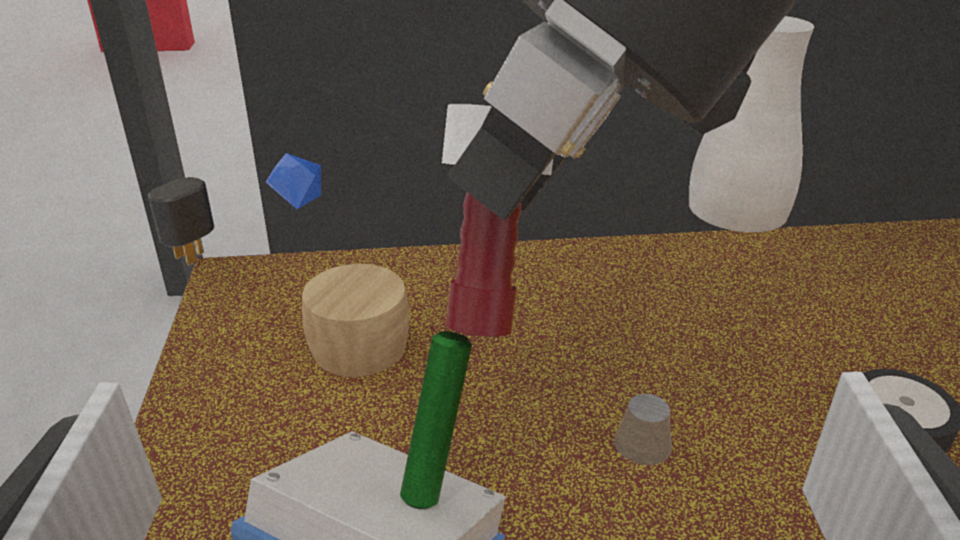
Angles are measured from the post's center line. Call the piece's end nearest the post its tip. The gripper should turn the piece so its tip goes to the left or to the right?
So the tip goes to the left.
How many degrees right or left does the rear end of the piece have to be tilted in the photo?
6° right.
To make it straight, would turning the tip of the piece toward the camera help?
No
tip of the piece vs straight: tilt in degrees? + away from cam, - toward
-2°
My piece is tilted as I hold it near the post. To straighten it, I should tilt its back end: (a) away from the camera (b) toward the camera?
b
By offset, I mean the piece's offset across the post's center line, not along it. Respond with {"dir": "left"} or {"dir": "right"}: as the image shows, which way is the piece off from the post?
{"dir": "right"}
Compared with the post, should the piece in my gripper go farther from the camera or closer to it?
It should go closer to the camera.
